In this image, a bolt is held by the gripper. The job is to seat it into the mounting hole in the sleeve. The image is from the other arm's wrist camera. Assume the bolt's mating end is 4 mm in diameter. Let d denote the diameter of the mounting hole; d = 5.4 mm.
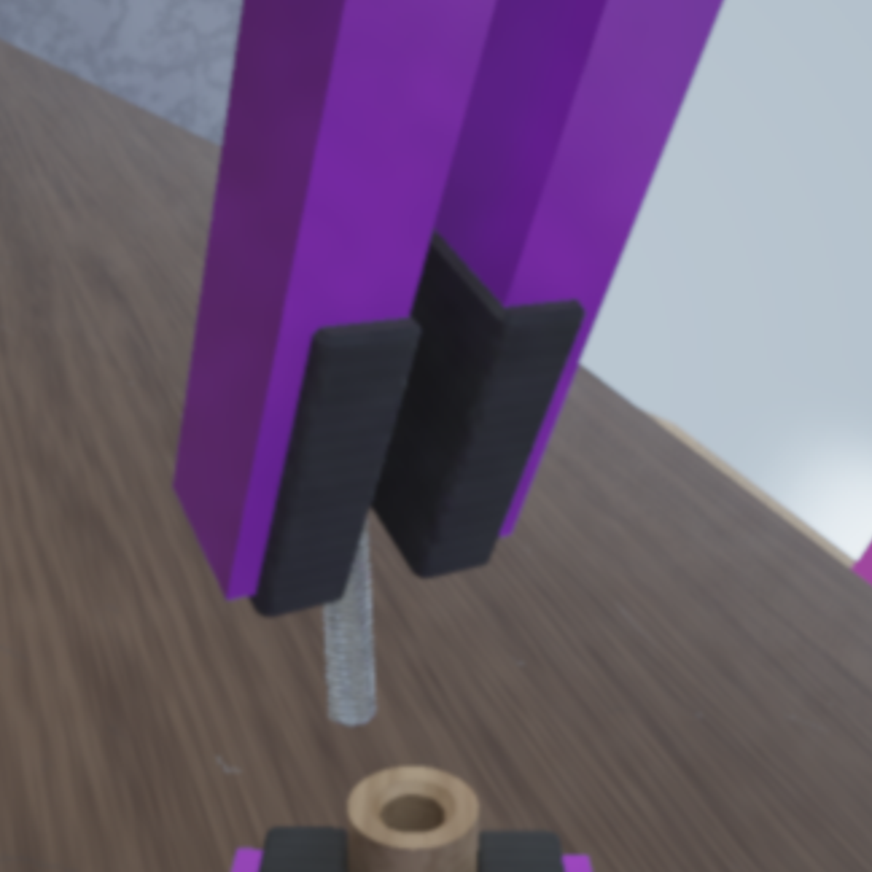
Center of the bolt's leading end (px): (352, 713)
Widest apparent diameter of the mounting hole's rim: 66 px
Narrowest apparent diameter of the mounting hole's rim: 41 px
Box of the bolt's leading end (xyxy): [329, 702, 375, 726]
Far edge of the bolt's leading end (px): (353, 702)
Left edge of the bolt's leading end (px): (329, 714)
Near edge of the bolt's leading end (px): (351, 726)
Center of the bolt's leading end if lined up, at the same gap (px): (413, 752)
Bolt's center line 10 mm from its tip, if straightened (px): (352, 606)
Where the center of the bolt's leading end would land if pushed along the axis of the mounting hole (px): (352, 764)

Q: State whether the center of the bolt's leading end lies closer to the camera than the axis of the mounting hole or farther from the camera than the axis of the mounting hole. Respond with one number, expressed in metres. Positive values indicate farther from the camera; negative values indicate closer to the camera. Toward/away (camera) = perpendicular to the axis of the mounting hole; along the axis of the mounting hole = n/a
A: +0.0056

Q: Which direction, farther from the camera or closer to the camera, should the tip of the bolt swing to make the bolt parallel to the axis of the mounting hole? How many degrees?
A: Farther, 1 deg

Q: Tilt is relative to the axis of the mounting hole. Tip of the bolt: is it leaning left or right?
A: Right.

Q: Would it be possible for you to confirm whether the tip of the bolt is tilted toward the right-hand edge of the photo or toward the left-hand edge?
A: It is tilted toward the right-hand edge.

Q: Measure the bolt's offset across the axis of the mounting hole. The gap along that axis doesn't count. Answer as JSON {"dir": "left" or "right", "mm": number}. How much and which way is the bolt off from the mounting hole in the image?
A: {"dir": "left", "mm": 5.1}

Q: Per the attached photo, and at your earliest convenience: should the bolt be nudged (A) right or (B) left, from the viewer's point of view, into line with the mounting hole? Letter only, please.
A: A
